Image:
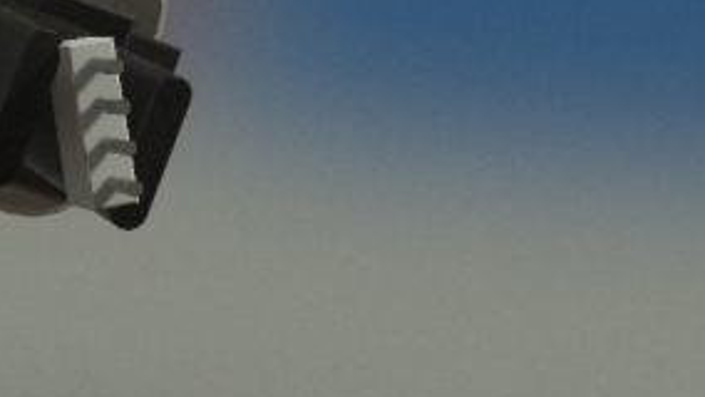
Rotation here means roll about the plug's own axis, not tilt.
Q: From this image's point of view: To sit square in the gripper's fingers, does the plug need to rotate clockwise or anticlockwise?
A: Clockwise
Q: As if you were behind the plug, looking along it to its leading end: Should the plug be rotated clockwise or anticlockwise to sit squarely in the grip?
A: Anticlockwise
